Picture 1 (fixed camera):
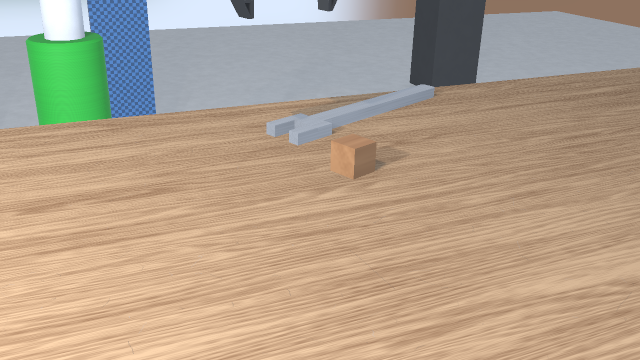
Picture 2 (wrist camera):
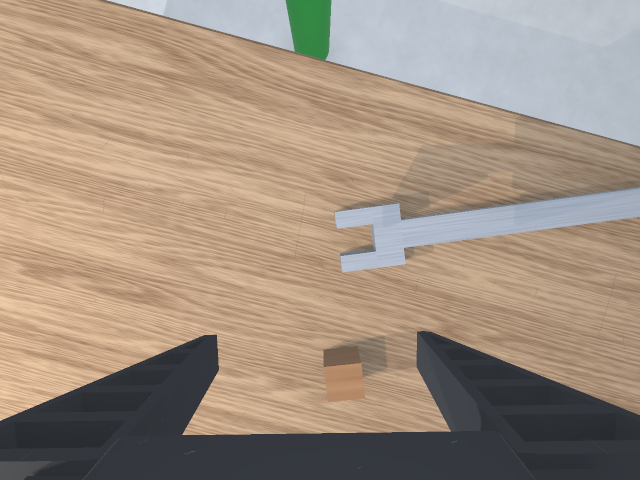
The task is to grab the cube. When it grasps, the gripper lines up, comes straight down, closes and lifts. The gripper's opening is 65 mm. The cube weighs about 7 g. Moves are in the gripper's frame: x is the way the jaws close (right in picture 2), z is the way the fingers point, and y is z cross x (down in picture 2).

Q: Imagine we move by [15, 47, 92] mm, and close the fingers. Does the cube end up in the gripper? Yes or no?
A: Yes

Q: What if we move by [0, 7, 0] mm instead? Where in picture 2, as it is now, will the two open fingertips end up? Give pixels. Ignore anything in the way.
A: [219, 372] and [416, 368]

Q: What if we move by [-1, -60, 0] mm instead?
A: [204, 166] and [417, 161]
